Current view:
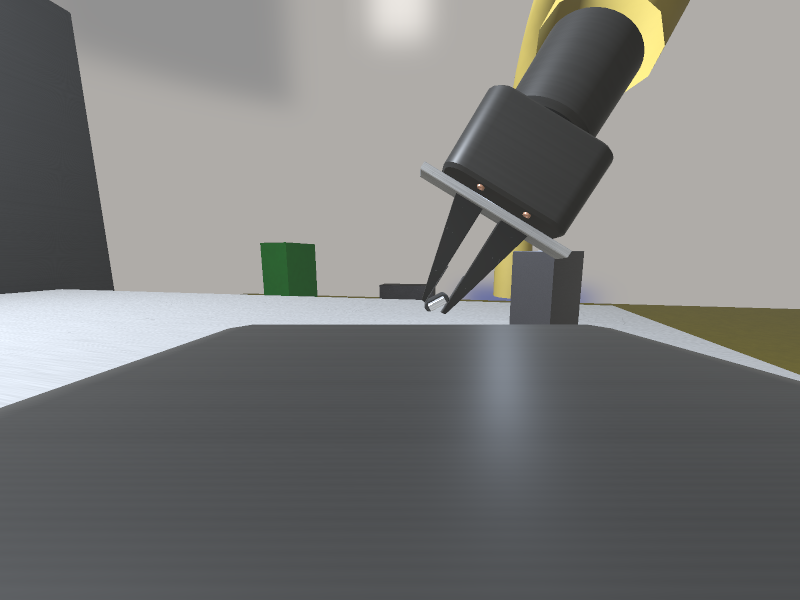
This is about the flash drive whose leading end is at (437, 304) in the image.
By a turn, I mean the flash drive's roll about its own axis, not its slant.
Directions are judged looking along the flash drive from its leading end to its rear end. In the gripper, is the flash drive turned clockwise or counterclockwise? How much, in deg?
clockwise, 30°
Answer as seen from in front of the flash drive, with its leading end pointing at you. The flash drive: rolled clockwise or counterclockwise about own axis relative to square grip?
clockwise
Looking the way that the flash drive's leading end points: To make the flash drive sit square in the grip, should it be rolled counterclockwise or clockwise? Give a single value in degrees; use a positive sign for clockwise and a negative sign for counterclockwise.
+30
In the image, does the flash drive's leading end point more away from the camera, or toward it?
toward
